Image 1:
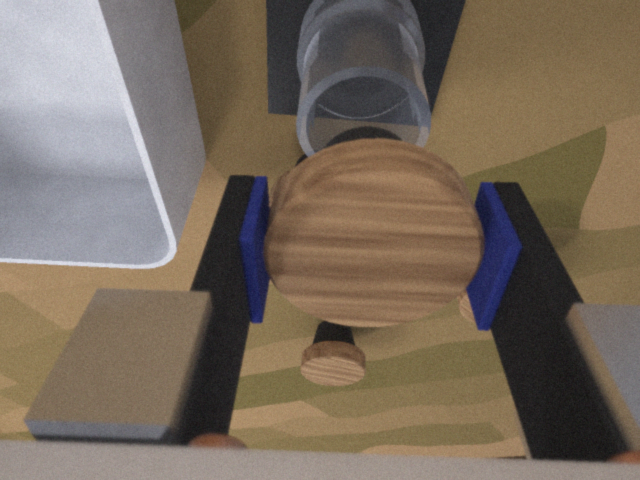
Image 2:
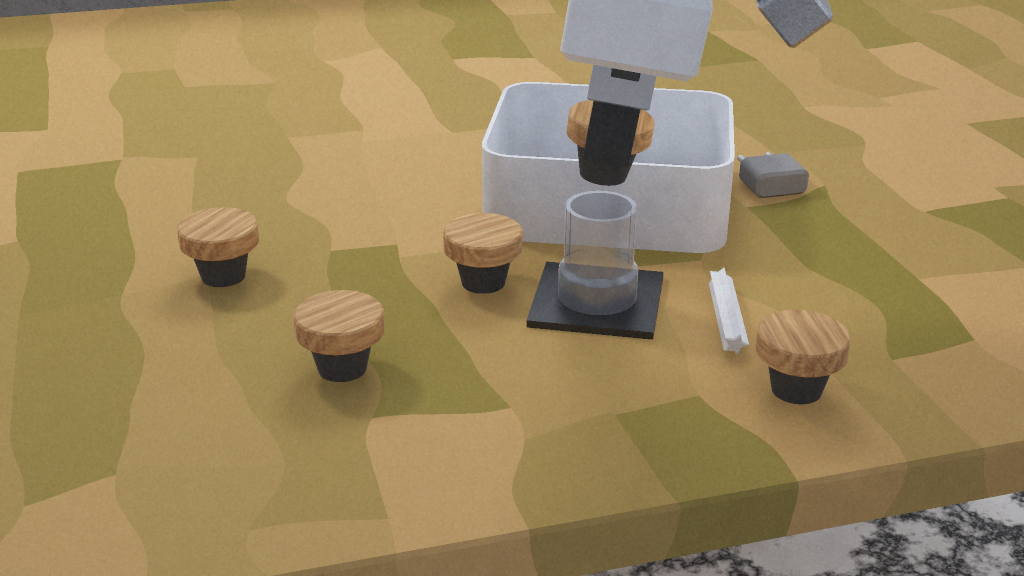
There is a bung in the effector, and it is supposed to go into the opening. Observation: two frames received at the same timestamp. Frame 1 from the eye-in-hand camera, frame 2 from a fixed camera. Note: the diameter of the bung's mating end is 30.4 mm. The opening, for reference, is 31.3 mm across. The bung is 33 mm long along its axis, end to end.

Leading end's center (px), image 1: x=364, y=169
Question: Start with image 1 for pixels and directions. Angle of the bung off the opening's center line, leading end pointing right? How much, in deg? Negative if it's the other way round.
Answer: -1
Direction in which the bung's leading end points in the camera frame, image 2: [-0.10, 0.86, 0.51]
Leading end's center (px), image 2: x=602, y=175
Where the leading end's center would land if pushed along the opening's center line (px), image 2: x=601, y=205
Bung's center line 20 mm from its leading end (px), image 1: x=368, y=221
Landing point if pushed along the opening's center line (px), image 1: x=363, y=128
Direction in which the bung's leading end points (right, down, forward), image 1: [0.03, -0.67, 0.74]
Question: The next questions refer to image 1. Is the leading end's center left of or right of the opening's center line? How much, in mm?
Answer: 0 mm
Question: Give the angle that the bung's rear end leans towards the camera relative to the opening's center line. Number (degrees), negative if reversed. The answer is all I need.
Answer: 6
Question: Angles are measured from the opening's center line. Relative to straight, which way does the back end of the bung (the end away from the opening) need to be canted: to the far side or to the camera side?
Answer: Far side
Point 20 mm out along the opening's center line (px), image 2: x=602, y=169
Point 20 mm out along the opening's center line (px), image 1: x=364, y=177
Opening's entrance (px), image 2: x=601, y=205
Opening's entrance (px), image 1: x=363, y=129
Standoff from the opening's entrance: 17 mm
